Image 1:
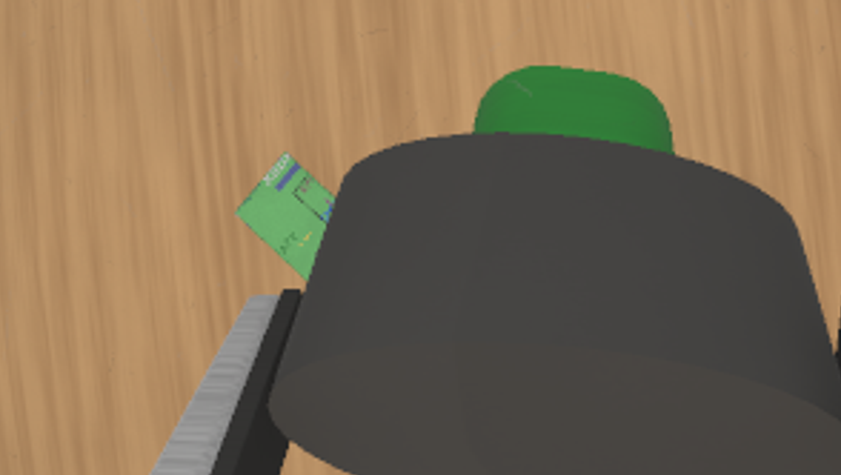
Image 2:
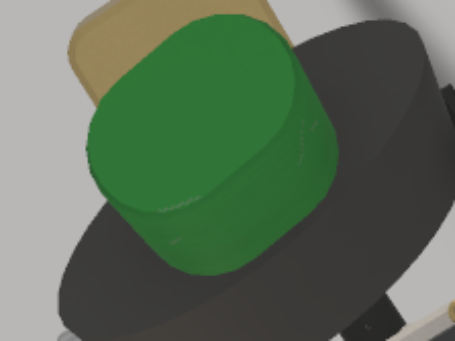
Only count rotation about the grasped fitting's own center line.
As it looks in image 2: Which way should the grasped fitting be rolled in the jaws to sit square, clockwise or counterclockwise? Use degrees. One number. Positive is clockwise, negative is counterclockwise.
8.5
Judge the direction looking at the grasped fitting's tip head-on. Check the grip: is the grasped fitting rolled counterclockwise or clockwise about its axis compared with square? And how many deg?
8.5° counterclockwise
